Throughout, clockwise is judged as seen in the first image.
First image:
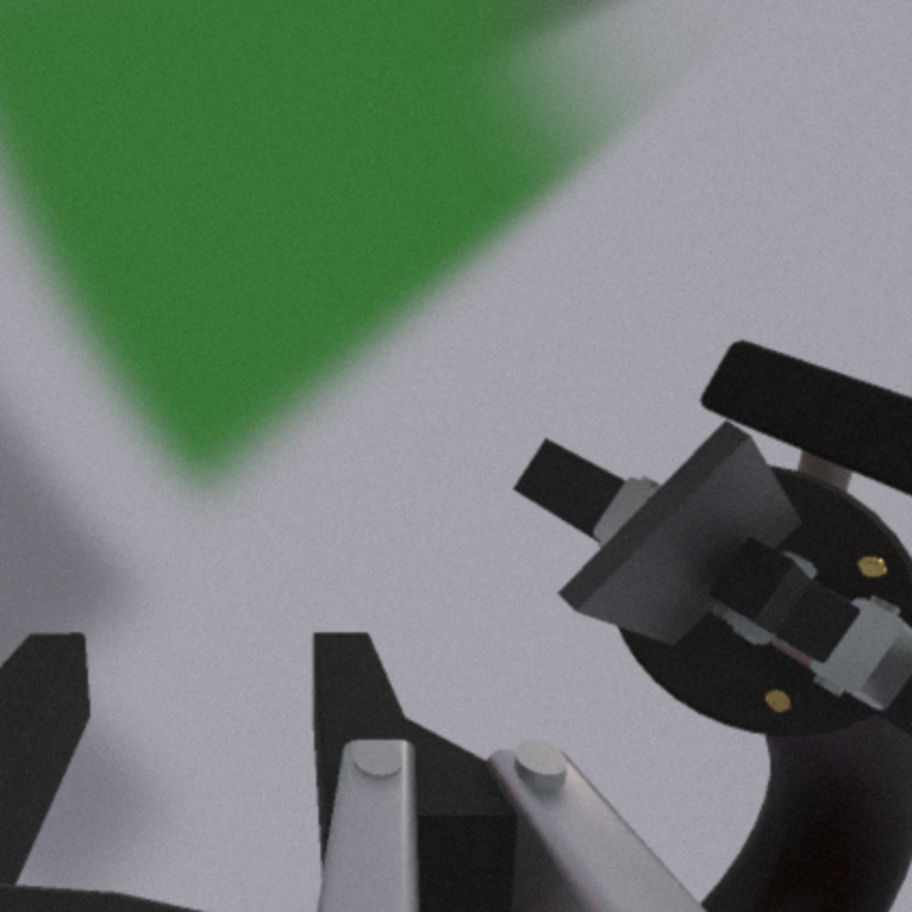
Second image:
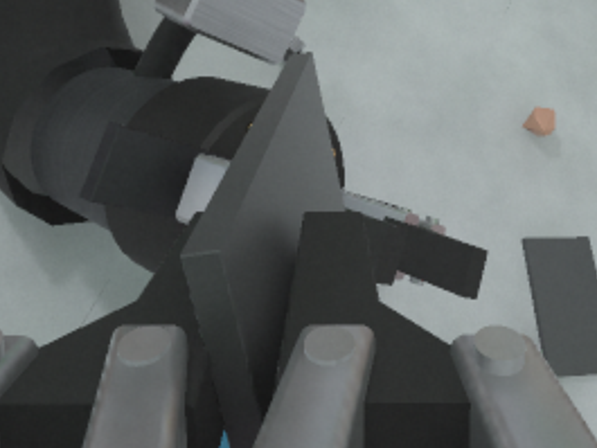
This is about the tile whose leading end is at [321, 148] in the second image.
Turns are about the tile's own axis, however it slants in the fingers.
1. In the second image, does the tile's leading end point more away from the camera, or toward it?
away
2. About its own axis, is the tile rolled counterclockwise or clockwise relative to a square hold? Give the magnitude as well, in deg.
clockwise, 10°
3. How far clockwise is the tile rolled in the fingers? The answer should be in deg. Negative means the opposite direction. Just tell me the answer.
10
